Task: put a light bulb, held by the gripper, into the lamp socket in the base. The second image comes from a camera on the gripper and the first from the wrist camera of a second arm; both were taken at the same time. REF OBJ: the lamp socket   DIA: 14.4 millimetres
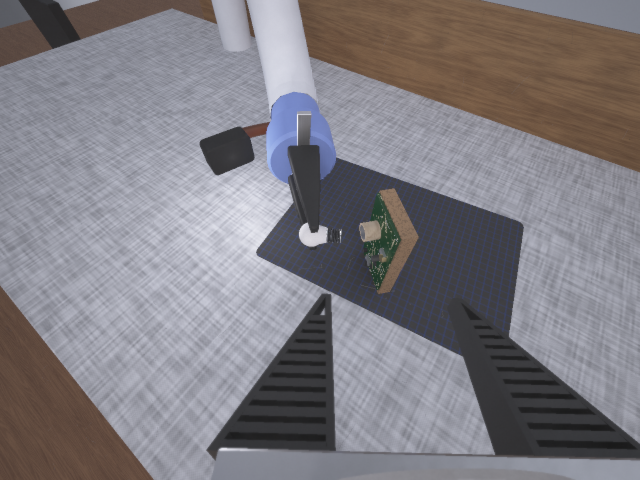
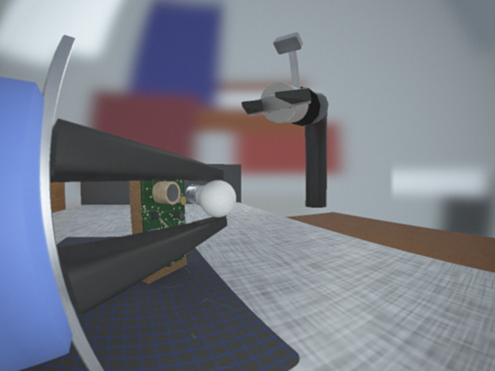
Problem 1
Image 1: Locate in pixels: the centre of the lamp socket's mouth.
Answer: [362, 232]
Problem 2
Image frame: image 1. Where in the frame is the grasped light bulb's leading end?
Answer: [341, 236]
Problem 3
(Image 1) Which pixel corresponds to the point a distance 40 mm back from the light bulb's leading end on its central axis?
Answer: [300, 233]
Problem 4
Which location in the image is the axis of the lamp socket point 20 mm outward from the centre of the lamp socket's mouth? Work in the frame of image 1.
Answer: [342, 236]
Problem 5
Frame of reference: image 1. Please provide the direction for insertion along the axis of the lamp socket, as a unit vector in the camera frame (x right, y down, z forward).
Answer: [0.98, -0.17, 0.13]
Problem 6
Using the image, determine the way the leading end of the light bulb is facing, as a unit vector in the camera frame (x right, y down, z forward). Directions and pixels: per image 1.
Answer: [0.99, 0.06, -0.12]
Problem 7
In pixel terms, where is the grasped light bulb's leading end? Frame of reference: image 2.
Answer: [192, 193]
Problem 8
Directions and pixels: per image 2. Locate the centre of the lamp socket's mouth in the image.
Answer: [172, 192]
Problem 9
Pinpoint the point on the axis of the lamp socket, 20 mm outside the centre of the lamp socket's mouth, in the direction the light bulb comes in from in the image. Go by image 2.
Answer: [192, 193]
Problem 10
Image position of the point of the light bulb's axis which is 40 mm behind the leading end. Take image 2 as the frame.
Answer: [229, 201]
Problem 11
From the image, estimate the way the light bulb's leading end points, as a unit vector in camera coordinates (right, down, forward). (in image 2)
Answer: [-0.75, -0.08, 0.65]
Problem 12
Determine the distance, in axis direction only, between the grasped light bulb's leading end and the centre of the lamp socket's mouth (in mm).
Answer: 20.3 mm
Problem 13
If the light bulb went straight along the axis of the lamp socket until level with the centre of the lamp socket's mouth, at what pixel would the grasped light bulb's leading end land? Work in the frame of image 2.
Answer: [172, 192]
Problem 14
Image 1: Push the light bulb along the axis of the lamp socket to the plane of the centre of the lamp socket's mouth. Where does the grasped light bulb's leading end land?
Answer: [362, 232]
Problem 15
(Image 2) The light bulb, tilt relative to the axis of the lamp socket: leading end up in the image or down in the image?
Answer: Up
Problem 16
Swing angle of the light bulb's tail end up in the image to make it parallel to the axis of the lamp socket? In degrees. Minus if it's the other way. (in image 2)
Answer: 5.5
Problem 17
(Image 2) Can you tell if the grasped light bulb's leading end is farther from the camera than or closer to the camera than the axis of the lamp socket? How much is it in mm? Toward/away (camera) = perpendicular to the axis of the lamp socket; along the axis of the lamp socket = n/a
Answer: 0.0 mm
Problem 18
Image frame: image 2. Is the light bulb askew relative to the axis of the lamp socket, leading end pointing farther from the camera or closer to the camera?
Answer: Farther
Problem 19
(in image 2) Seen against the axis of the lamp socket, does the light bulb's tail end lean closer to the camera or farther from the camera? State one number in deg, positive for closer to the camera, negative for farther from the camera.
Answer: 18.7
